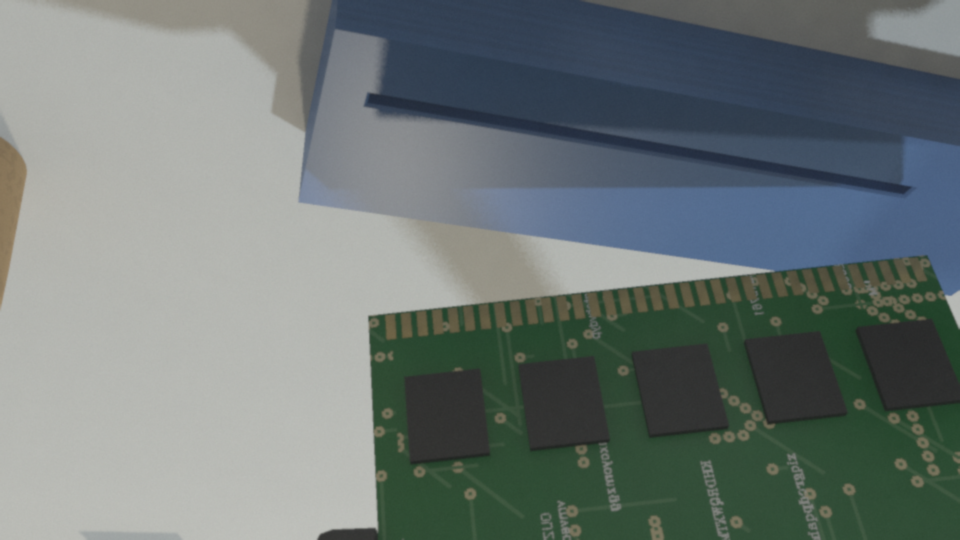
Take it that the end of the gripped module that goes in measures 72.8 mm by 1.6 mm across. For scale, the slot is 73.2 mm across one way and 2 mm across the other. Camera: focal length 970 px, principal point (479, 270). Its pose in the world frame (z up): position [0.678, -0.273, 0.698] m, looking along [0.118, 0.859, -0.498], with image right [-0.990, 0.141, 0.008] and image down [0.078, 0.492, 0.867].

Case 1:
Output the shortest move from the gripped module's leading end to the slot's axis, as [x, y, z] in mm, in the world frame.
[-2.3, -12.3, 0.0]

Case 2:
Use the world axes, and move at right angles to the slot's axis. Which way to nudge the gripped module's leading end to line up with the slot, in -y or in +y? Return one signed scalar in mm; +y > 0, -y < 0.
-12.3

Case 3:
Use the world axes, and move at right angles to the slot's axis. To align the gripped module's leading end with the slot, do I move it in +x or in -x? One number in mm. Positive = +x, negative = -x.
-2.3

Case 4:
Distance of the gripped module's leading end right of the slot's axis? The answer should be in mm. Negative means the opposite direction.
-3.2

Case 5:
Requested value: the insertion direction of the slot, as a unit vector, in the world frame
[0.00, 0.00, -1.00]

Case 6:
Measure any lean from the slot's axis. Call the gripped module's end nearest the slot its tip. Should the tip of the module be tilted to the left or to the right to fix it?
The tip should be tilted to the right.

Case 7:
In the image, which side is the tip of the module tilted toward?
Left

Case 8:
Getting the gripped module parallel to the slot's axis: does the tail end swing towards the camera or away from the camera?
Away

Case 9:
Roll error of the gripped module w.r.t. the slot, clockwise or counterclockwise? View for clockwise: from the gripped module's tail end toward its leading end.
Counterclockwise

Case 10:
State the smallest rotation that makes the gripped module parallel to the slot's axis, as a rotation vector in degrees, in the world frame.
[-3, 6, 0]

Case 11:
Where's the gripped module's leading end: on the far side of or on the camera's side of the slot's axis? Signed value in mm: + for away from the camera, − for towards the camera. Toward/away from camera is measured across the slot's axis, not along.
12.1
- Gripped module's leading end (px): (648, 287)
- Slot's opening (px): (658, 149)
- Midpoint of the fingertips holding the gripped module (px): (707, 520)
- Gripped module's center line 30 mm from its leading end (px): (701, 510)
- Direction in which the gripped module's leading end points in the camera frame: [-0.10, -0.83, 0.55]
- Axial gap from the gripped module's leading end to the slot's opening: 12.8 mm
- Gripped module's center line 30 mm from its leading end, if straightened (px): (673, 517)
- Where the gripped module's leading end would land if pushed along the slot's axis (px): (639, 205)
